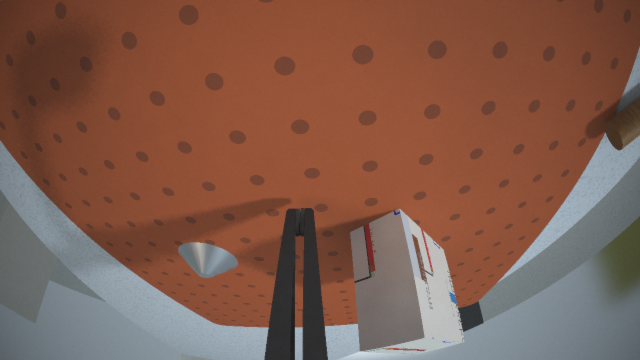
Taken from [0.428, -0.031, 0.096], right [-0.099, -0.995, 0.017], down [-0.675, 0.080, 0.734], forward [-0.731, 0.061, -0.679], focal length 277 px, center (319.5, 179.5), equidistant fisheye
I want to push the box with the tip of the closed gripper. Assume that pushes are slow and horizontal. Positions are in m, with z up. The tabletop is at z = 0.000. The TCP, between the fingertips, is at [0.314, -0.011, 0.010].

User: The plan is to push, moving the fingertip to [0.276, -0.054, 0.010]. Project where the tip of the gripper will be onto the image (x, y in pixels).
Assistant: [377, 240]

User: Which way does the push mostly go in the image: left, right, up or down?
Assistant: right

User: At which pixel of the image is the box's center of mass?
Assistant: [412, 291]

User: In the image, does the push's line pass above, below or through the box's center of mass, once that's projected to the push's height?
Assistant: Through it

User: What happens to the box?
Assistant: It slides along with almost no turn.

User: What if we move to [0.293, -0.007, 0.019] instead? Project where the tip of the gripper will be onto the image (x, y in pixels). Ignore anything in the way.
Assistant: [299, 245]

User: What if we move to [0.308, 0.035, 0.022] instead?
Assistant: [218, 238]
